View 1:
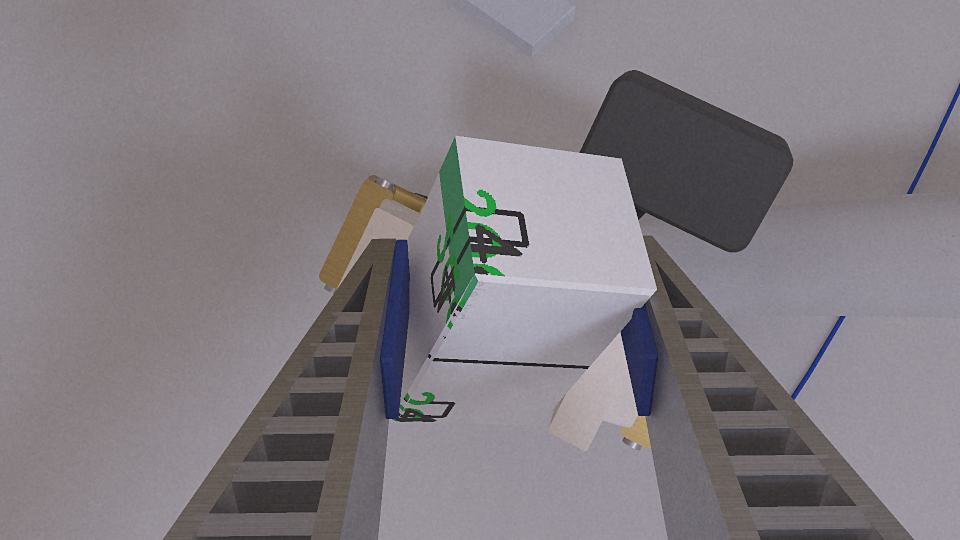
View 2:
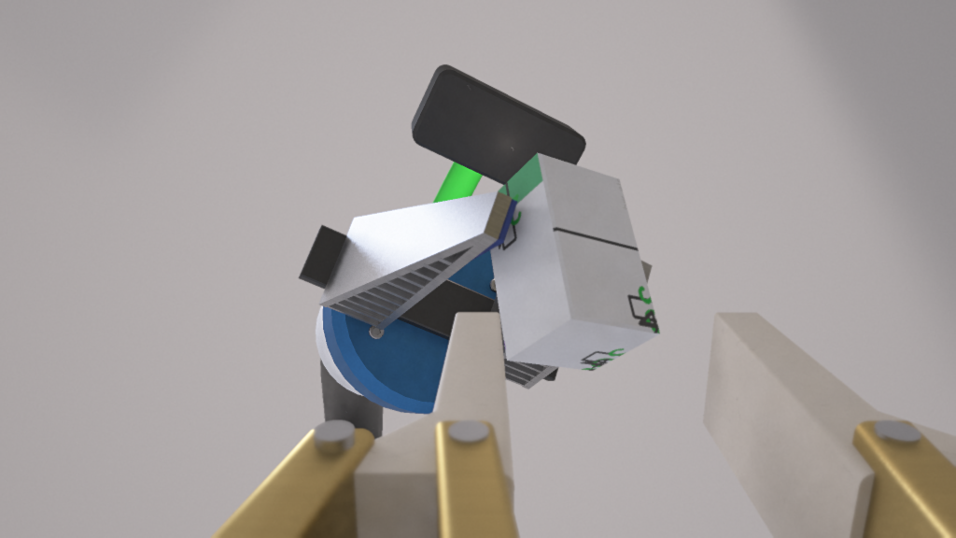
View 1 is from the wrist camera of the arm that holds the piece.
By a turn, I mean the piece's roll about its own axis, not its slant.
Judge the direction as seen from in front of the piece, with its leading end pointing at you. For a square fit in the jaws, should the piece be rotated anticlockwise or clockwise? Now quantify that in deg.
19° clockwise

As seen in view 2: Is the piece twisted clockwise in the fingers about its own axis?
no

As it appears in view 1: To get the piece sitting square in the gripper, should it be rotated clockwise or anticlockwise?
anticlockwise
